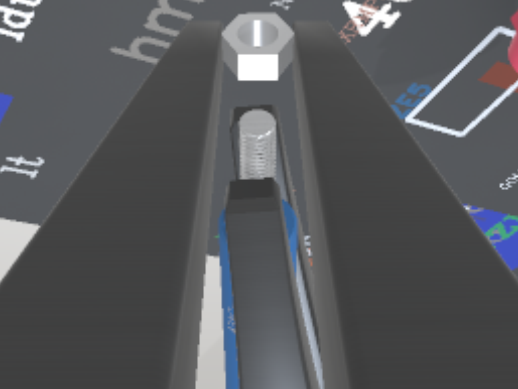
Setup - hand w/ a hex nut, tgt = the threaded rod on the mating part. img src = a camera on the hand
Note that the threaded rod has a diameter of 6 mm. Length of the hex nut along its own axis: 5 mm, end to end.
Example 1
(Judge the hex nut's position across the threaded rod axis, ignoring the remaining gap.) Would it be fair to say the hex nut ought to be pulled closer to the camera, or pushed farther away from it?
pulled

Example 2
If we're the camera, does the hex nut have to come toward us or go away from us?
toward us

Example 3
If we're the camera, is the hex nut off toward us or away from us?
away from us
